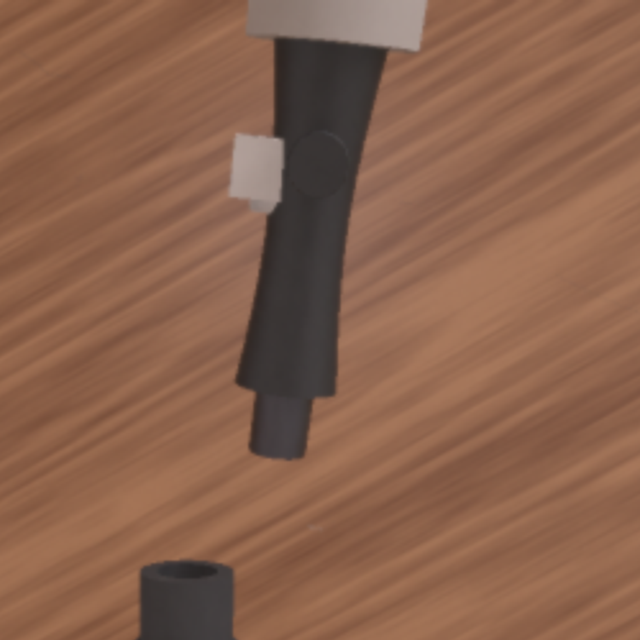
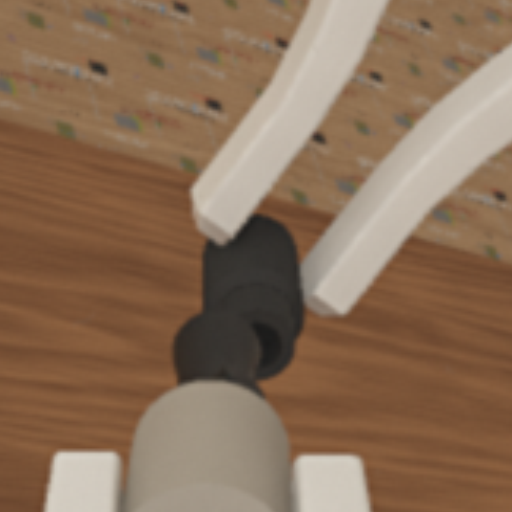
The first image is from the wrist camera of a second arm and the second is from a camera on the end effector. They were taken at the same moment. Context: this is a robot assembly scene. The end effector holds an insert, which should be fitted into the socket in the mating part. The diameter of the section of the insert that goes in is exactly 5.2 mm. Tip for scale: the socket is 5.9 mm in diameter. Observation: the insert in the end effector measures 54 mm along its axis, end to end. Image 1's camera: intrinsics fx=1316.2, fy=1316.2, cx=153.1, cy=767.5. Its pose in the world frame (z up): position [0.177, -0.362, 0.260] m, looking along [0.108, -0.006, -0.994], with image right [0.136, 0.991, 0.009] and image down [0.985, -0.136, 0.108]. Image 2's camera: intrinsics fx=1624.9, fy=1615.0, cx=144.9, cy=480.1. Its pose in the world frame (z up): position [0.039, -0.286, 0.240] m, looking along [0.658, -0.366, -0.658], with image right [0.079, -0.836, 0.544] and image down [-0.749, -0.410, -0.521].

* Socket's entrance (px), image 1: [186, 571]
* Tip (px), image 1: [276, 452]
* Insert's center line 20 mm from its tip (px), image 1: [308, 212]
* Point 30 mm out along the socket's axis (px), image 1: [189, 230]
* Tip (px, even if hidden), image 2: [216, 333]
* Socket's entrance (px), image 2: [255, 346]
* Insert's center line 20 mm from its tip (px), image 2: [213, 402]
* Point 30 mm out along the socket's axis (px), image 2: [264, 482]
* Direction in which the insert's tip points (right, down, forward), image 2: [0.06, -0.41, 0.91]
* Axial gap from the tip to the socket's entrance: 11.5 mm
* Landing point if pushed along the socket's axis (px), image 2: [216, 288]
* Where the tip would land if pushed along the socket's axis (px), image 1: [272, 578]
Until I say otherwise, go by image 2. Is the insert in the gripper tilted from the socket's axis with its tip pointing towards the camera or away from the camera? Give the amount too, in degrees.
7 degrees away
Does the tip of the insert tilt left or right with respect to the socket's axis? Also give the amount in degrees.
1 degree right
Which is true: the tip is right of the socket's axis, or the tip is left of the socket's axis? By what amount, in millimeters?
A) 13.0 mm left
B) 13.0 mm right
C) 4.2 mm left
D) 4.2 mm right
C
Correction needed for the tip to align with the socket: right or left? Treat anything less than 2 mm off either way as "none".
Right
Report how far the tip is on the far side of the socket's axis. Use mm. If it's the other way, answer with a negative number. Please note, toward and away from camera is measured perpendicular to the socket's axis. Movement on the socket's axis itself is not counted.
-7.3
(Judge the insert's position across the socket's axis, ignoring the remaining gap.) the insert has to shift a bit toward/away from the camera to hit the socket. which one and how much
away, 7.3 mm
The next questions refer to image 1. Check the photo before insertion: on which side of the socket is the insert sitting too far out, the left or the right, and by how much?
The right, 8.1 mm
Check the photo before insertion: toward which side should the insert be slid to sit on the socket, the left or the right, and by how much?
The left, 8.1 mm
